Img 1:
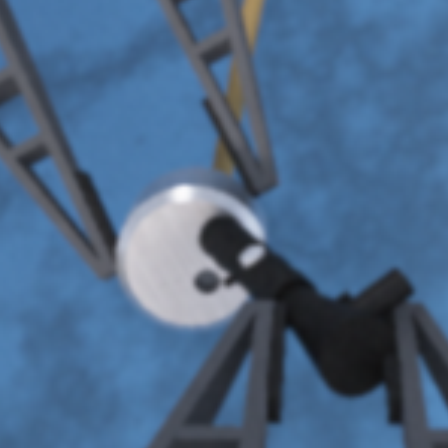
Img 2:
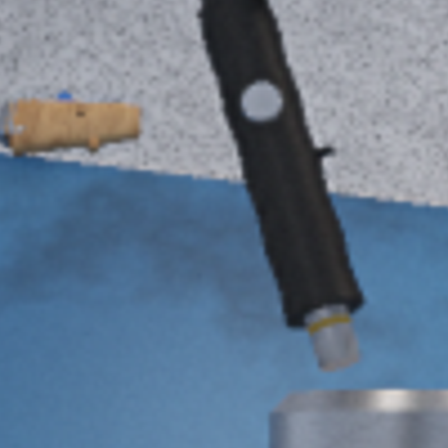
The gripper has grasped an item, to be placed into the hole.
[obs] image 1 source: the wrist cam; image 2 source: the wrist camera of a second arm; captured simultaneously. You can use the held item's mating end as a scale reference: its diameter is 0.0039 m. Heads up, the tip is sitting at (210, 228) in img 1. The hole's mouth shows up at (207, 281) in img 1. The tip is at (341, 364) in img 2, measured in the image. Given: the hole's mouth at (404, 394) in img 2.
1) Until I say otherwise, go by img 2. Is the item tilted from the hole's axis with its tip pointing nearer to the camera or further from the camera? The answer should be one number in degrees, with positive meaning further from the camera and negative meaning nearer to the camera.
-11

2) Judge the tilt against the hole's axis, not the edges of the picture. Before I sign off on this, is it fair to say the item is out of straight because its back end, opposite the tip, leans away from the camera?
Yes

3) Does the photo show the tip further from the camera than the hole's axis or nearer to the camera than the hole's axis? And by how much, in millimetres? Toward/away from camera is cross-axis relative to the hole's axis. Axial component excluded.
Nearer, 8 mm

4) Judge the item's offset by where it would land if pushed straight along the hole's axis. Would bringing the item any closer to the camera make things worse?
Yes

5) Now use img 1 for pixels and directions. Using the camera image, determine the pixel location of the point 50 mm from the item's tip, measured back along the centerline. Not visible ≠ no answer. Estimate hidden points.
(338, 339)

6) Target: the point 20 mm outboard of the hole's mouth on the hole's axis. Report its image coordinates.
(202, 325)

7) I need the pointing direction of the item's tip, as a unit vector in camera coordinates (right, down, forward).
[-0.36, -0.17, 0.92]

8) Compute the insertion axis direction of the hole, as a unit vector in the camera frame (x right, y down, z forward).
[-0.02, -0.17, 0.99]

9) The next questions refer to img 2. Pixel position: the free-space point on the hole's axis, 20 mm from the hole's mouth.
(404, 183)

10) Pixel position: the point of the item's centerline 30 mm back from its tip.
(251, 67)

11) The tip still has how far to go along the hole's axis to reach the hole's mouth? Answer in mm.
2 mm

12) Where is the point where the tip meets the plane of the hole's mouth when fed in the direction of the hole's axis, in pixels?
(341, 391)

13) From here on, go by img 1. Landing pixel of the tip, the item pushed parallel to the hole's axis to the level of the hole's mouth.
(211, 224)

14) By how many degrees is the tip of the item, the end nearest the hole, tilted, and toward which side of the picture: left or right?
20° to the left

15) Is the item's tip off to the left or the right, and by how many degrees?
The left, 20°
